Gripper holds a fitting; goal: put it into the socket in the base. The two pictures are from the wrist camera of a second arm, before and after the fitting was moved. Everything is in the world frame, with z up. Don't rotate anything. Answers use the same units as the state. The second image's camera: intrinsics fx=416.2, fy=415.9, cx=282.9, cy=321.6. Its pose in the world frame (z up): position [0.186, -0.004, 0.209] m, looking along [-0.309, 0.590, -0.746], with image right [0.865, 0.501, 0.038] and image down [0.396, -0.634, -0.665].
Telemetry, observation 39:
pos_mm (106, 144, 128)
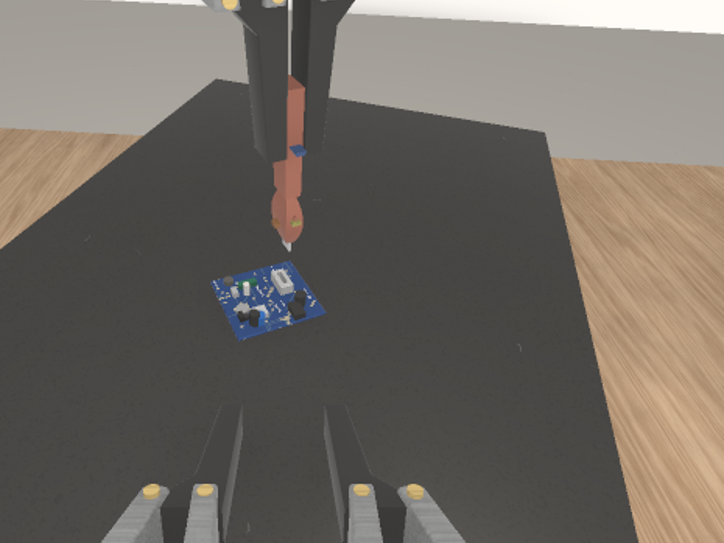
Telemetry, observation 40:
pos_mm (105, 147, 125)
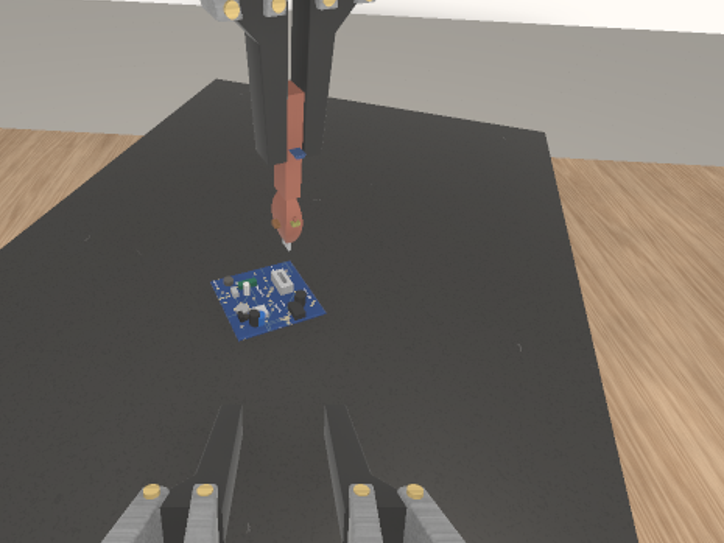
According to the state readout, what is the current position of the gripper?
(105, 147, 125)
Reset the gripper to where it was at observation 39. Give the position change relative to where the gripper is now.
(1, -3, 3)
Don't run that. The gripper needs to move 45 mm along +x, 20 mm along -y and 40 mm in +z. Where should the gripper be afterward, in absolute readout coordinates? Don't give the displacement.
(150, 127, 165)
